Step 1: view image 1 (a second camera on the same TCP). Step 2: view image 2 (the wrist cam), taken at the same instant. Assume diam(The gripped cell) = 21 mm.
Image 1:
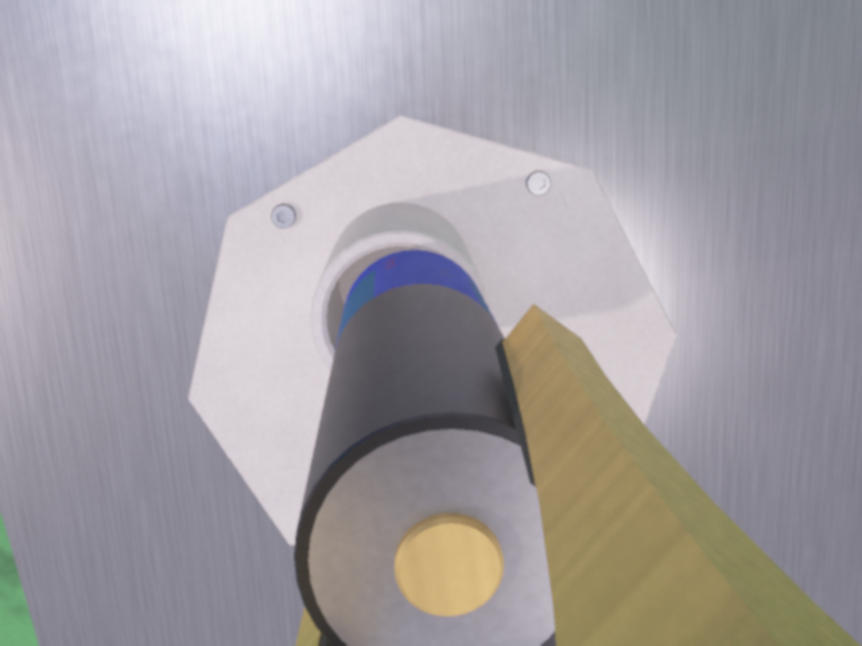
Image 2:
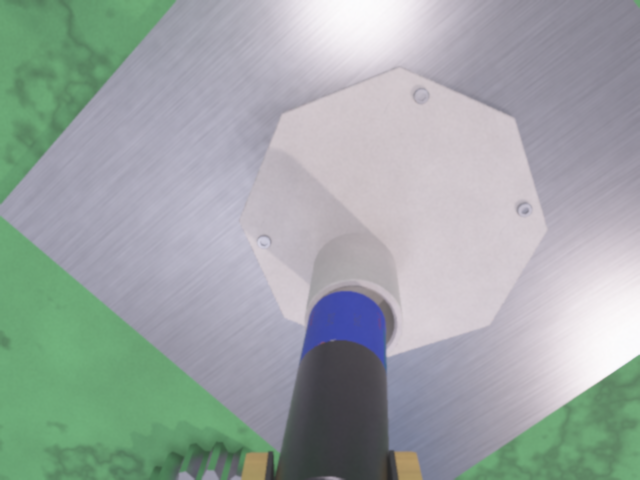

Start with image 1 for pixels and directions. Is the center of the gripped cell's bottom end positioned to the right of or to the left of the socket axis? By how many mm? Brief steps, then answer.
Leading end at (414, 319), socket at (400, 320)
Gap along the axis ≈ 2.3 mm
Pushed straight in, it lands at (414, 315)
Its miss has a component of 13.5 px to the right
Scale that way ≈ 6.62 px/mm
Offset = 13.5 / 6.62 = 2.0 mm
=> 2.0 mm right
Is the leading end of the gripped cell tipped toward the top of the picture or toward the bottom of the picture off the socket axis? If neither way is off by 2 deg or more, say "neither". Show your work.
Leading end at (414, 319)
50 mm back along its center line: (432, 447)
If it were straight, that would be at (423, 457)
The difference has a component of 9.5 px toward the top of the picture
At about 10.17 px/mm, that's 9.5 / 10.17 = 0.9 mm
Its tail end leans asin(0.9 / 50) = 1° that way, so its leading end points toward the bottom of the picture
=> neither
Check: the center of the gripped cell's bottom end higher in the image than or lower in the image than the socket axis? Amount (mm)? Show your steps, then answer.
Leading end at (414, 319), socket at (400, 320)
Gap along the axis ≈ 2.3 mm
Pushed straight in, it lands at (414, 315)
Its miss has a component of 5.2 px toward the top of the picture
Scale that way ≈ 6.4 px/mm
Offset = 5.2 / 6.4 = 0.8 mm
=> 0.8 mm higher
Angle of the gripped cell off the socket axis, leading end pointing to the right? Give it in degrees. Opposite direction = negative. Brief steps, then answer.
Leading end at (414, 319)
50 mm back along its center line: (432, 447)
If it were straight, that would be at (423, 457)
The difference has a component of 8.7 px to the right
At about 10.97 px/mm, that's 8.7 / 10.97 = 0.8 mm
Its tail end leans asin(0.8 / 50) = 1° that way, so its leading end points to the left
=> -1
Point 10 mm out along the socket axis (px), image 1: (400, 338)
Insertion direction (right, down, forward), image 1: [-0.04, -0.26, 0.97]
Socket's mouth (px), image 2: (353, 324)
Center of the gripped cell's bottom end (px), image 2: (346, 325)
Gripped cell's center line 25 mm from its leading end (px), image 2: (341, 377)
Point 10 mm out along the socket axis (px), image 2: (353, 343)
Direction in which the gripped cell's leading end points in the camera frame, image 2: [0.08, -0.36, 0.93]
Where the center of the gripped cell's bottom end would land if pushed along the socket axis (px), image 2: (346, 321)
